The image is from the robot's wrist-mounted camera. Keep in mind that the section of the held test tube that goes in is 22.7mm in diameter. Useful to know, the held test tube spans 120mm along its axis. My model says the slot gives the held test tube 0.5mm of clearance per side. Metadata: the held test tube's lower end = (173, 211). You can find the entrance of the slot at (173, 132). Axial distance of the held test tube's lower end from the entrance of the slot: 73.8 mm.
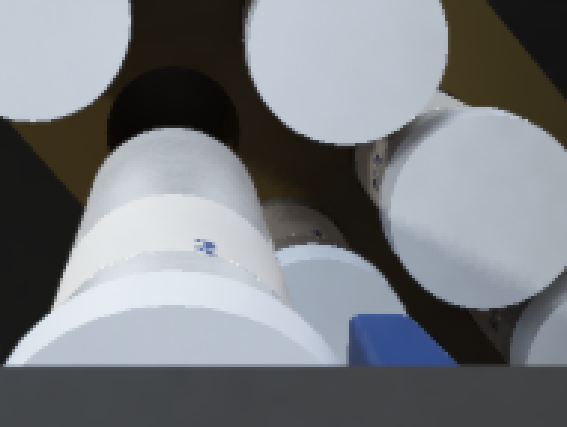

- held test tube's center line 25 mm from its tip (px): (173, 245)
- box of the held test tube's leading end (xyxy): [97, 136, 248, 285]
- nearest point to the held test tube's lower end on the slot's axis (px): (178, 199)
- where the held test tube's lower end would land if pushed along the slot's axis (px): (169, 142)
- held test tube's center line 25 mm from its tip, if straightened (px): (174, 246)
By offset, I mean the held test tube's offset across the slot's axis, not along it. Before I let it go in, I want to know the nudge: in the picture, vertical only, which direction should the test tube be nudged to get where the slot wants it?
Up
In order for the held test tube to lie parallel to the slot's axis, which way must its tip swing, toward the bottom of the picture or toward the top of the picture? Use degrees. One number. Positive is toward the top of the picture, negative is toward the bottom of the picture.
0.4
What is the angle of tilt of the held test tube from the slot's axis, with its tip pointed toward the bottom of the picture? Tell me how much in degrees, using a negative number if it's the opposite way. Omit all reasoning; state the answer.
0.4
